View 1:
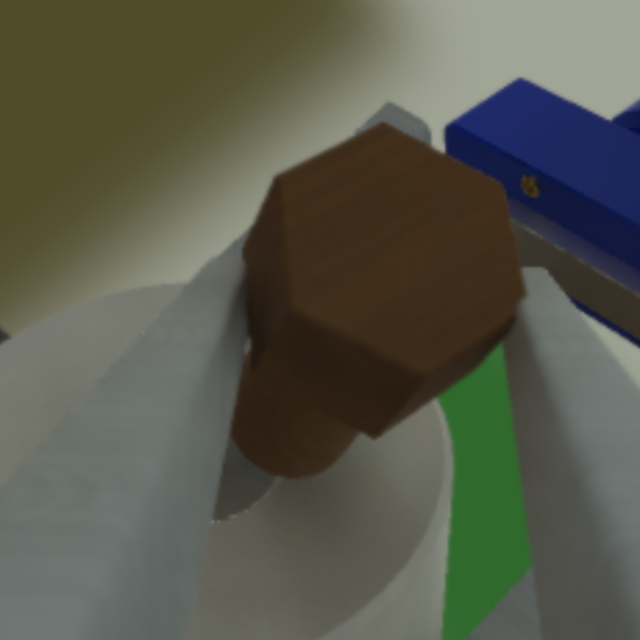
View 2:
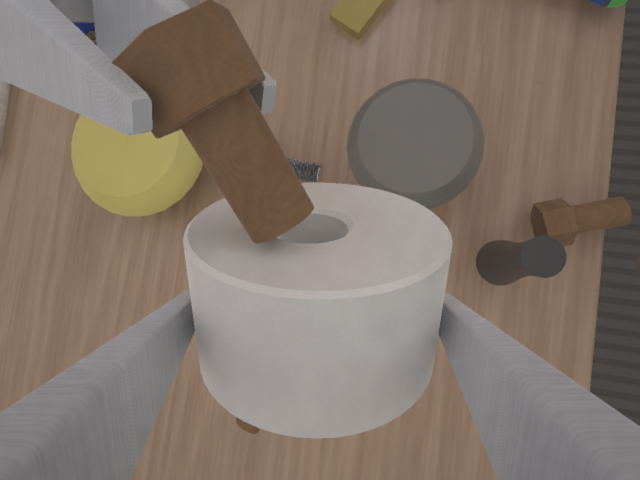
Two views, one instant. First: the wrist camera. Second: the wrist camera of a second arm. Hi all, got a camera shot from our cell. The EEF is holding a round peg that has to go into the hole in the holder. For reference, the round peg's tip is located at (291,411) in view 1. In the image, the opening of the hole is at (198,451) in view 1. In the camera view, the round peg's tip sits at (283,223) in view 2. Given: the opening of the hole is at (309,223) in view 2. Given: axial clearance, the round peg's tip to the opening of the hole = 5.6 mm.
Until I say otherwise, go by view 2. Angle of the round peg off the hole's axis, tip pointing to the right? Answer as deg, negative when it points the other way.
29
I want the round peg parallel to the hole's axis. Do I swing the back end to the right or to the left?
right
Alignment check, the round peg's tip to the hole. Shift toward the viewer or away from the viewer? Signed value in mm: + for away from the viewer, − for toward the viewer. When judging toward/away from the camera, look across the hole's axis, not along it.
11.9
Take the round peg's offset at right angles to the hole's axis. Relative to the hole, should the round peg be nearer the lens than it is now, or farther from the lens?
Farther
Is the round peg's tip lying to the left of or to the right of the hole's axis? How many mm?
7.8 mm left
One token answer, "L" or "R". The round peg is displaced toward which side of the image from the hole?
L
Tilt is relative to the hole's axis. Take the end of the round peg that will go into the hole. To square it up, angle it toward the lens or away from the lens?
Away from the lens
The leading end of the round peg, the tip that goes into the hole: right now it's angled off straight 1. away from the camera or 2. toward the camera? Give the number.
2
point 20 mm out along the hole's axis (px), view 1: (192,348)
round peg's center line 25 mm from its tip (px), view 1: (334,345)
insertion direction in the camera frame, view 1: [-0.03, 0.88, 0.46]
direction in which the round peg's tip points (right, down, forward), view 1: [-0.30, 0.57, 0.76]
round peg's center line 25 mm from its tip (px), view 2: (236,145)
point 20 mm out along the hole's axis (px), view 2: (309,162)
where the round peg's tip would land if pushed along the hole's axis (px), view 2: (283,240)
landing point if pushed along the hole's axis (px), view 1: (291,438)
